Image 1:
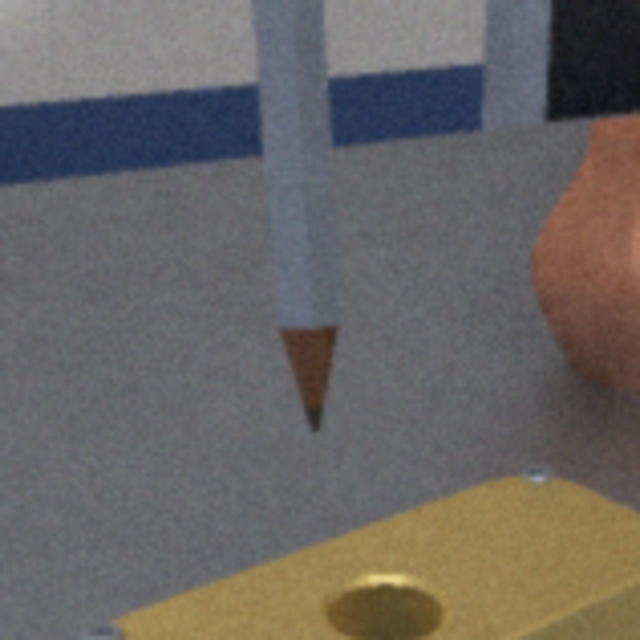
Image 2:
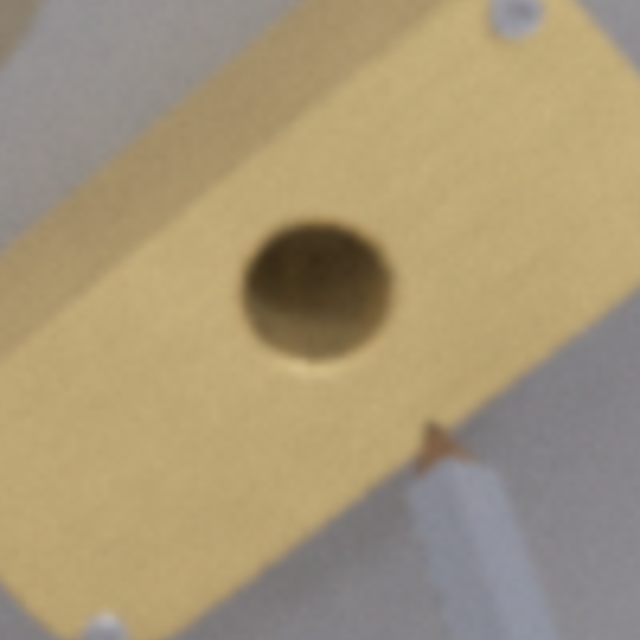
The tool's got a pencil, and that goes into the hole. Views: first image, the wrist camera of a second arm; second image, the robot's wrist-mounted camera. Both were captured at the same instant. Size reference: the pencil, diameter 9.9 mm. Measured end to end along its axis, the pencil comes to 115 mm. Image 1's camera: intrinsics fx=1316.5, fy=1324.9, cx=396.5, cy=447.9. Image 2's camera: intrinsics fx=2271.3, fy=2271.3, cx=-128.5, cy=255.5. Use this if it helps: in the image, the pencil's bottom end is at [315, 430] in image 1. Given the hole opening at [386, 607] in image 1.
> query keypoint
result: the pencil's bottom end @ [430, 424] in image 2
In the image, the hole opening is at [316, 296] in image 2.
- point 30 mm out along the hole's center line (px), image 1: [386, 412]
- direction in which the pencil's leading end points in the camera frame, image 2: [0.07, -0.40, 0.91]

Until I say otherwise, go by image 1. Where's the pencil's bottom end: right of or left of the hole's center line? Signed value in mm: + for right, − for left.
-10

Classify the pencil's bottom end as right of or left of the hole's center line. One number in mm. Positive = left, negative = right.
10
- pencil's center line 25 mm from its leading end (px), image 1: [303, 250]
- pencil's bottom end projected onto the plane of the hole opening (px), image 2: [407, 345]
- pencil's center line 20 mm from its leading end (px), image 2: [464, 525]
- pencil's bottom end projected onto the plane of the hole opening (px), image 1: [319, 585]

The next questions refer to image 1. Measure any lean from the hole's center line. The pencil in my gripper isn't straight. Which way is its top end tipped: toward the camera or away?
Away from the camera.

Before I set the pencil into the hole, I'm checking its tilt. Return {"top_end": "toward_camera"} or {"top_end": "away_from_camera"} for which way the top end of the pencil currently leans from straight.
{"top_end": "away_from_camera"}

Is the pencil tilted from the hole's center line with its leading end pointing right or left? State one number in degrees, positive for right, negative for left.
2

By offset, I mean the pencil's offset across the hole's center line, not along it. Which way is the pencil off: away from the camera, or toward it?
away

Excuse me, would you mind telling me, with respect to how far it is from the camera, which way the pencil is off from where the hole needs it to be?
Too far from the camera

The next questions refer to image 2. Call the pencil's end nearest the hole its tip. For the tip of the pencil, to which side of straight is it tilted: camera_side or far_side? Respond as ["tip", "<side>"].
["tip", "camera_side"]
